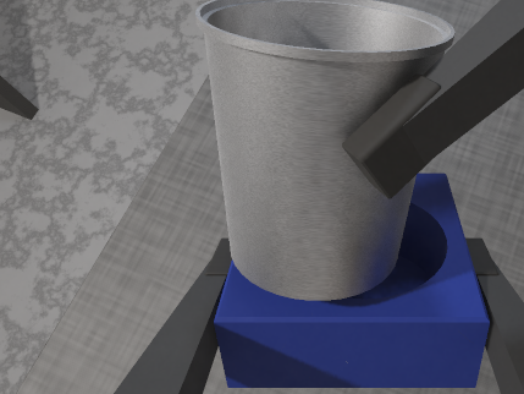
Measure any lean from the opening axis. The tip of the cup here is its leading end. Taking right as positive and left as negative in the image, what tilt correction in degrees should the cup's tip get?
5°

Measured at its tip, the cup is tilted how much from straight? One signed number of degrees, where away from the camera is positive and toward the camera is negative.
-3°

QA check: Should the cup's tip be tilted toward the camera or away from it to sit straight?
The tip should be tilted 3° away from the camera.

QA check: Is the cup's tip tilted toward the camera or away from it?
The tip is tilted 3° toward the camera.

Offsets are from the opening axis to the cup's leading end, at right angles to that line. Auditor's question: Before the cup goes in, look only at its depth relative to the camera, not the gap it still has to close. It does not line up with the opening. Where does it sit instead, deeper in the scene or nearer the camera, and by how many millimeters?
Nearer the camera, 11 mm

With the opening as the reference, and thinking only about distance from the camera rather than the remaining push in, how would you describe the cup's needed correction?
Further from the camera

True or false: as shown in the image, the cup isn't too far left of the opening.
False

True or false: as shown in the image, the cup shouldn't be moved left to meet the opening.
True
